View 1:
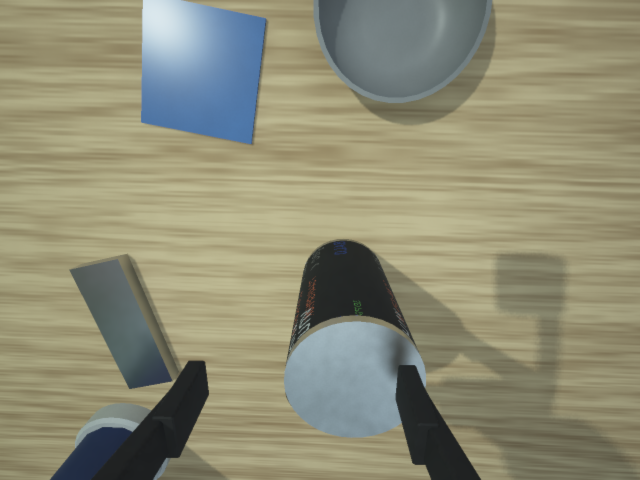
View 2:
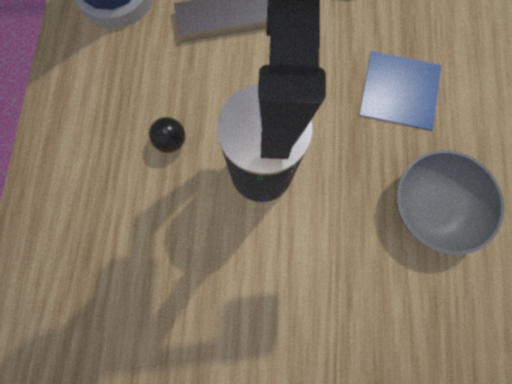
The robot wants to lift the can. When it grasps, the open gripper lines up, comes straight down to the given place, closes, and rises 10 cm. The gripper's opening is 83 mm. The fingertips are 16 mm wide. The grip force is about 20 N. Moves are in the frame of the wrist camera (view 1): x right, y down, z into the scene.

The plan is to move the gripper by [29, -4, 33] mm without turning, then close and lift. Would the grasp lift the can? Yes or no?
Yes

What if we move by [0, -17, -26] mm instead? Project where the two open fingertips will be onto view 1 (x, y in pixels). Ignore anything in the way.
[181, 363] and [414, 368]

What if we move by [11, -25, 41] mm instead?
[253, 303] and [398, 305]

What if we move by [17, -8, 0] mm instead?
[246, 360] and [435, 364]
